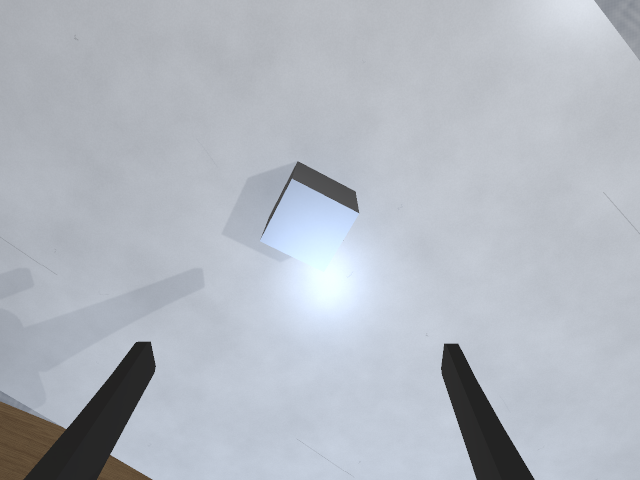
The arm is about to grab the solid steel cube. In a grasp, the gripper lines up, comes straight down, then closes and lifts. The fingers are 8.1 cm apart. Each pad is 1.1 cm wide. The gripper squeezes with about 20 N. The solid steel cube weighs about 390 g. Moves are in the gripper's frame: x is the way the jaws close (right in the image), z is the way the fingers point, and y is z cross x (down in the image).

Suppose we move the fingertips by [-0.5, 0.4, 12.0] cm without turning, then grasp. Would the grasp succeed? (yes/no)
yes

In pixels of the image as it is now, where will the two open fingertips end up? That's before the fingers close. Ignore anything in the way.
[230, 218] and [380, 217]

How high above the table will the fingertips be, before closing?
1.7 cm

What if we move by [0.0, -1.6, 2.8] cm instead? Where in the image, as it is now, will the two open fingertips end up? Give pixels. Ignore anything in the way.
[177, 260] and [427, 260]

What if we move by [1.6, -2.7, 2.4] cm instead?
[219, 231] and [485, 231]
